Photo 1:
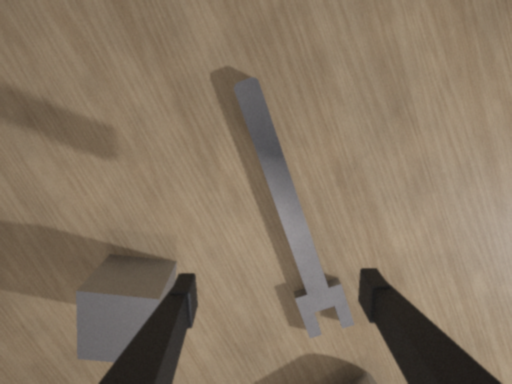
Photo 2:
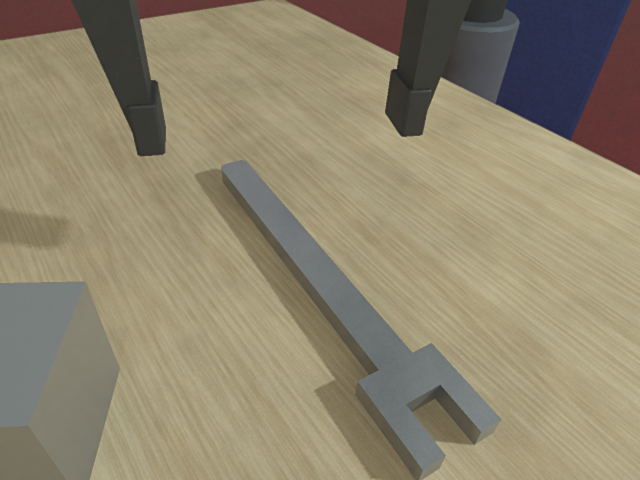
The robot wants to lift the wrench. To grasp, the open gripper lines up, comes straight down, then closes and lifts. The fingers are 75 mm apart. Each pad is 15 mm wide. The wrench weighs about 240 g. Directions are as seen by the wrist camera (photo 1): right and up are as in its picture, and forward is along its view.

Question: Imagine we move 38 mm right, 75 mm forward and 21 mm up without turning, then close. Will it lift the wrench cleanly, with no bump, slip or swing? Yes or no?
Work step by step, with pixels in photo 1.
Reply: Open fingertips: (271, 227) and (380, 224)
Their height above the table: 2 mm
Way in: clear.
The fingers overlap it by 7 mm from their tips.
Width at the pads: 18 mm
Once gripped, the pads press on it head-on.
Weight: about 240 g
Center of mass: (296, 228), 1 mm horizontally from the middle of where it's gripped
The pads can hold that.
Answer: Yes

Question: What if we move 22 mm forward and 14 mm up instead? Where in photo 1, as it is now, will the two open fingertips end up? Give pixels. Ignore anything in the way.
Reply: (204, 251) and (345, 247)

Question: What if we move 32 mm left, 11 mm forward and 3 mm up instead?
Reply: (137, 276) and (287, 271)
